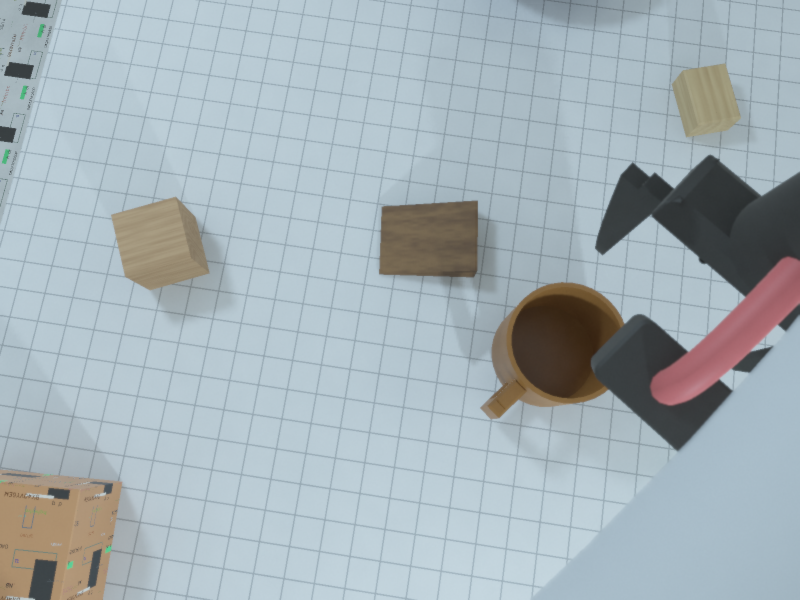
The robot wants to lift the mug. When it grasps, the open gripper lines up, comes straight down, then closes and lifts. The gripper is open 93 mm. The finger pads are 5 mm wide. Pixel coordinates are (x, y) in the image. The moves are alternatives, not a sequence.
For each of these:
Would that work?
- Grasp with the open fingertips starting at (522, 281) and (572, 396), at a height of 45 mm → No
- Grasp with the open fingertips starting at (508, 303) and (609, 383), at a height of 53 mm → Yes
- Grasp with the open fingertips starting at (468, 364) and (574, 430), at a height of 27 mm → Yes
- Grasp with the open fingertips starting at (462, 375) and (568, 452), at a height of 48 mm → Yes
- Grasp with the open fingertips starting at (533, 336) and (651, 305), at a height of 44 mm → Yes
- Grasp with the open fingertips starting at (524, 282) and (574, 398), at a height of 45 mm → No
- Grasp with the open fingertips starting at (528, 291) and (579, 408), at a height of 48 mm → Yes
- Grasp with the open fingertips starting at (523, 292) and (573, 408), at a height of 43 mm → Yes
